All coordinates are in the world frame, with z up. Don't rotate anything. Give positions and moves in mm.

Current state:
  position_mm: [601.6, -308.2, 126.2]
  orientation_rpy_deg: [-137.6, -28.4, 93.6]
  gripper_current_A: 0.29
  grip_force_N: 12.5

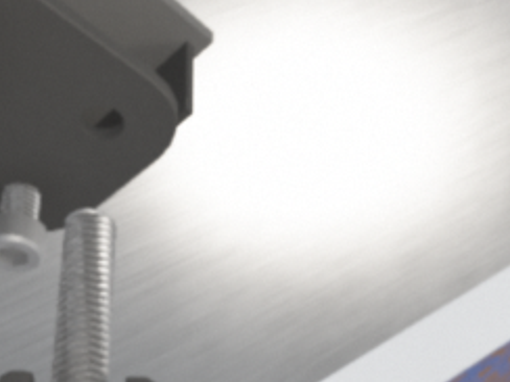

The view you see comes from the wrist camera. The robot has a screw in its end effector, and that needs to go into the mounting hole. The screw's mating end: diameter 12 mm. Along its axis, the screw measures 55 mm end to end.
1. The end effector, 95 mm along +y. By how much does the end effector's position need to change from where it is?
[0.0, 95.0, 0.0]
